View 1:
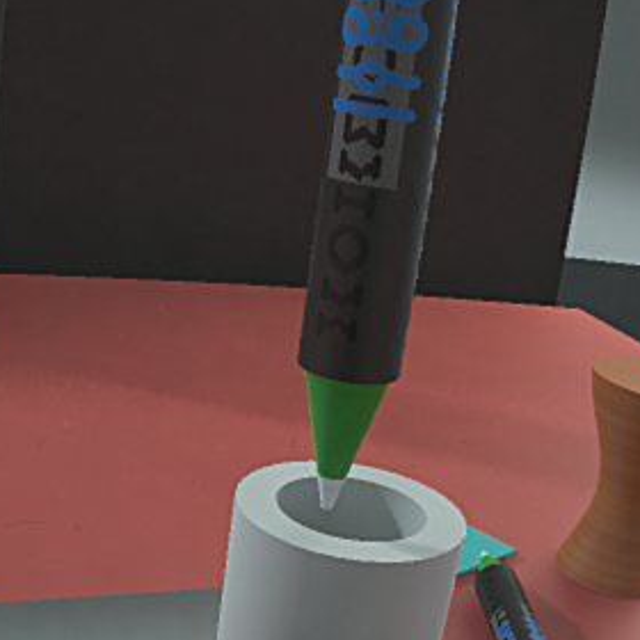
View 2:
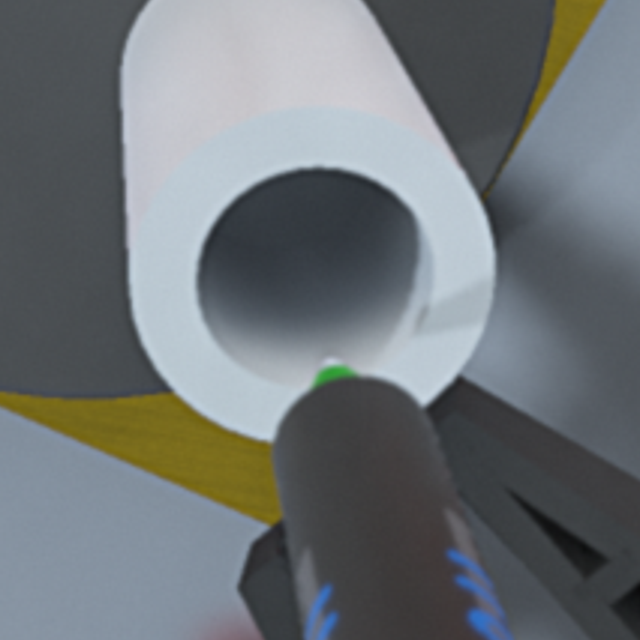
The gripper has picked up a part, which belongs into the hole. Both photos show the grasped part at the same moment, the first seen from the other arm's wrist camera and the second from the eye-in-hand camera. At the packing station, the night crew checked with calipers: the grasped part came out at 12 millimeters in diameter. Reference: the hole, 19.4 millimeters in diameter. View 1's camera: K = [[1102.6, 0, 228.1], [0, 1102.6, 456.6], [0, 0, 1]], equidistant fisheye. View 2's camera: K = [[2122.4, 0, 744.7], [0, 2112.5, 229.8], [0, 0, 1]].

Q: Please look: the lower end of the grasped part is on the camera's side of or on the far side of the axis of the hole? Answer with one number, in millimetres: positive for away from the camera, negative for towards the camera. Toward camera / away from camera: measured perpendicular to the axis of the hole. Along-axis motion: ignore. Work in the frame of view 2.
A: 7
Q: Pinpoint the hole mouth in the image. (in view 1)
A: (351, 507)
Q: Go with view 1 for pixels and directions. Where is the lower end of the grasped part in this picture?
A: (326, 507)
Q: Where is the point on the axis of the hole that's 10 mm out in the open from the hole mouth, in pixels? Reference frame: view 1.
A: (364, 433)
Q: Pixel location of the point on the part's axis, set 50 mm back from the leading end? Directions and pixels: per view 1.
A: (390, 85)
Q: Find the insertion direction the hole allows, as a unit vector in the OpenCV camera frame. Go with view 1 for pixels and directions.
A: [-0.11, 0.92, 0.37]
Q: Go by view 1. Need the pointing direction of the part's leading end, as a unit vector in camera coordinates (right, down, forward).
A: [-0.11, 0.92, 0.37]
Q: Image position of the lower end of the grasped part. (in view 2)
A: (330, 365)
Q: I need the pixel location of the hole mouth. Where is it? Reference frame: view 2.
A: (316, 279)
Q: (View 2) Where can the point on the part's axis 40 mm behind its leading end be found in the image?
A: (391, 582)
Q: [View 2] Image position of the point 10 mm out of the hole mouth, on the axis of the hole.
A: (329, 320)
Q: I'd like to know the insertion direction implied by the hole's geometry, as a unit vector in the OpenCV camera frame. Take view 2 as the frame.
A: [-0.28, -0.30, 0.91]
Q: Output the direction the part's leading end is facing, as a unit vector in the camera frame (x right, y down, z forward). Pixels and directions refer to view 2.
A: [-0.28, -0.30, 0.91]
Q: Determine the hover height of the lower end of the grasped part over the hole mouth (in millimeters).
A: 2 mm
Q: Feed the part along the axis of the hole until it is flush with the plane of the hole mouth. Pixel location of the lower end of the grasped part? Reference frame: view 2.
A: (327, 356)
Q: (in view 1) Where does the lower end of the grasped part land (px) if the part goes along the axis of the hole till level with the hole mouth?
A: (323, 523)
